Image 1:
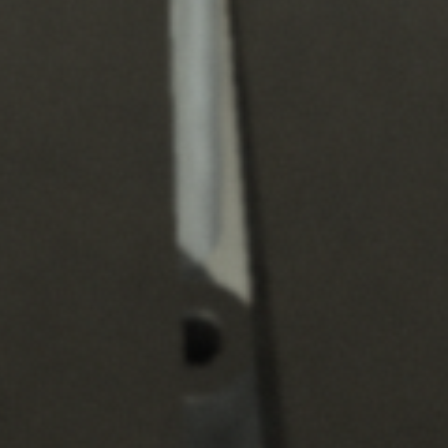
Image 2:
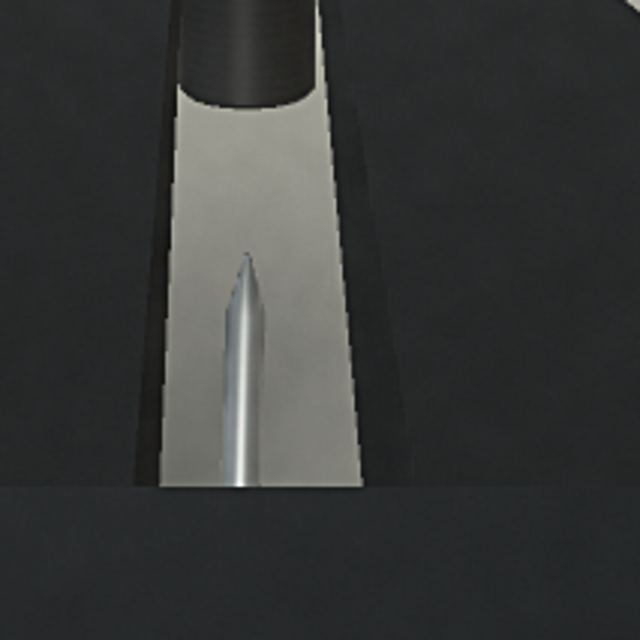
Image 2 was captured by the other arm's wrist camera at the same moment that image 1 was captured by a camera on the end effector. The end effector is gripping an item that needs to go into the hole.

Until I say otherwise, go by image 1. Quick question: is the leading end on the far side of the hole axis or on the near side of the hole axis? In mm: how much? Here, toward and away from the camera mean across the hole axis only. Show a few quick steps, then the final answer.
Image 1: leading end at (199, 259), hole at (195, 338)
Image 2: leading end at (247, 253), hole at (247, 91)
Let g be the gap along the axis, d the offset away from image 1's camera, and s the offset to the right in image 1
s ≈ 0.3 mm
In image 1 it looks 4.5 mm out along the axis: 0.39 g + 0.92 d = 4.5
In image 2 it looks 9.9 mm out along the axis: 0.96 g - 0.22 d - 0.18 s = 9.9
Solving: g = 10.5 mm, d = 0.5 mm
So: Far side, 0.5 mm
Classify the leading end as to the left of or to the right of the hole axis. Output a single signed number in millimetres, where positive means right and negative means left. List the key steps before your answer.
Leading end at (199, 259), hole at (195, 338)
Gap along the axis ≈ 10.5 mm
Pushed straight in, it lands at (200, 331)
Its miss has a component of 5.2 px right
Scale that way ≈ 16.41 px/mm
Offset = 5.2 / 16.41 = 0.3 mm
So: 0.3
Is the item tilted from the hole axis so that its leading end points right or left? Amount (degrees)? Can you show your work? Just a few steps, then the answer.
Leading end at (199, 259)
30 mm back along its center line: (197, 23)
If it were straight, that would be at (195, 2)
The difference has a component of 1.5 px right
At about 20.56 px/mm, that's 1.5 / 20.56 = 0.1 mm
Its tail end leans asin(0.1 / 30) = 0° that way
So: 0°
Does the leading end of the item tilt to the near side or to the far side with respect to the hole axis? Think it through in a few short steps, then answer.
If it were straight, the item would be seen about 25° from end-on
It's seen about 22° from end-on
Its tail end leans 25 - 22 = 3° to the near side, so its leading end points to the far side
So: Far side
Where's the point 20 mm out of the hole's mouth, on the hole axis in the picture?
(192, 195)
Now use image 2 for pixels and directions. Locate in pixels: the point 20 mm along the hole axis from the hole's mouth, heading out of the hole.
(246, 402)
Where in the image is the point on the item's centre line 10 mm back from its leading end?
(242, 408)
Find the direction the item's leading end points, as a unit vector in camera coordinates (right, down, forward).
[0.03, -0.98, -0.18]
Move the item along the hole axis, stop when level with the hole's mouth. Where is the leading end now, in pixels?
(247, 88)
